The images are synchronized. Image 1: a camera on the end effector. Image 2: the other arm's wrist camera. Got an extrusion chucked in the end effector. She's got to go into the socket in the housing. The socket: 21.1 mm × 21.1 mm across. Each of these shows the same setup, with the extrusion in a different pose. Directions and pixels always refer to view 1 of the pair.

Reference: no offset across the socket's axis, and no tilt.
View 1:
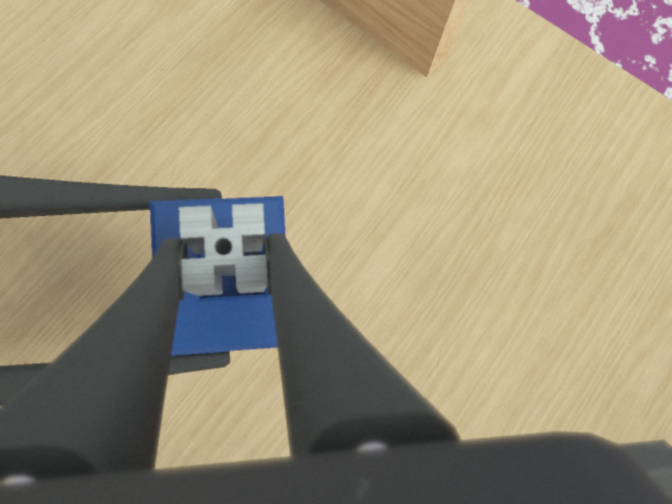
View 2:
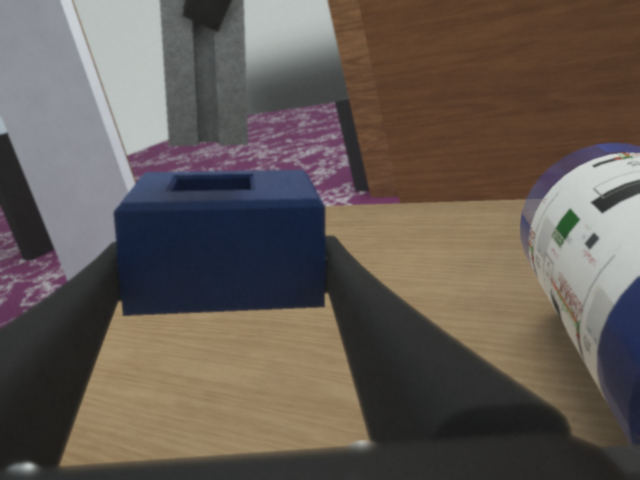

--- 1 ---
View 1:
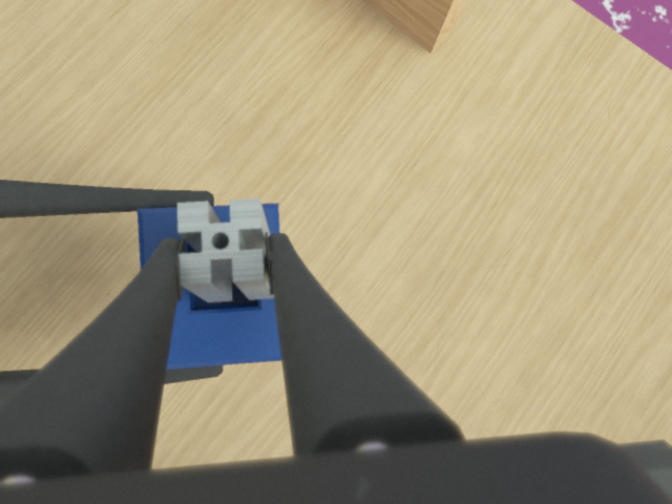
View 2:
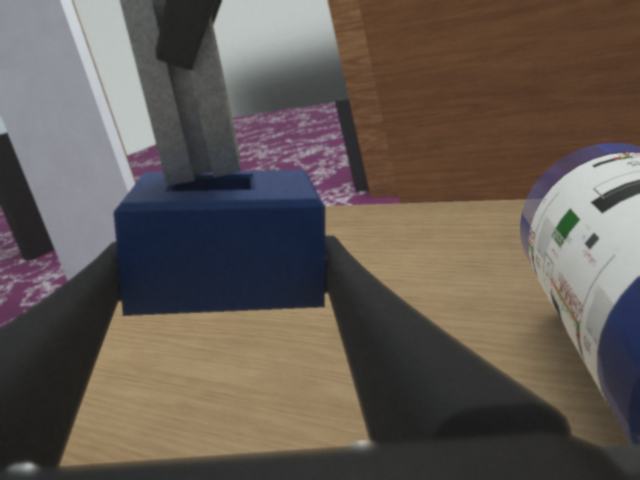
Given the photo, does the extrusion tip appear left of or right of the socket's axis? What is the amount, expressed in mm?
5 mm right

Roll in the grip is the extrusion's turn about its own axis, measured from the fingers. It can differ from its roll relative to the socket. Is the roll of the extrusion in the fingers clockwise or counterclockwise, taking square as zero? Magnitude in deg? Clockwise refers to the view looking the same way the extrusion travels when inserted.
0 degrees

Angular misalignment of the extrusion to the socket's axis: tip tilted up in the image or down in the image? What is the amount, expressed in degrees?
9 degrees down
